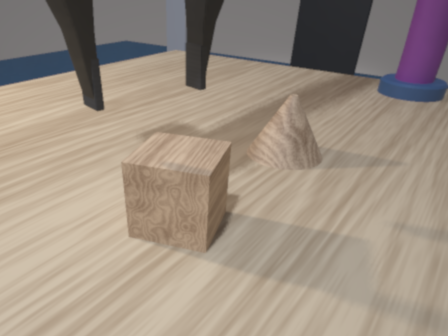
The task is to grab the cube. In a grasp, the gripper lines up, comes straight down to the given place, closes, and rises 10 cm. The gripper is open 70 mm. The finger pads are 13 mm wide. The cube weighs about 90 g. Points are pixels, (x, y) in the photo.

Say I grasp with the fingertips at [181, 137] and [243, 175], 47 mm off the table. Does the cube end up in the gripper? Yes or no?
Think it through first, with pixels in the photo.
Way in: clear.
The fingers overlap it by 6 mm from their tips.
They meet a corner or a slope.
That's too steep for friction to hold.
Answer: No
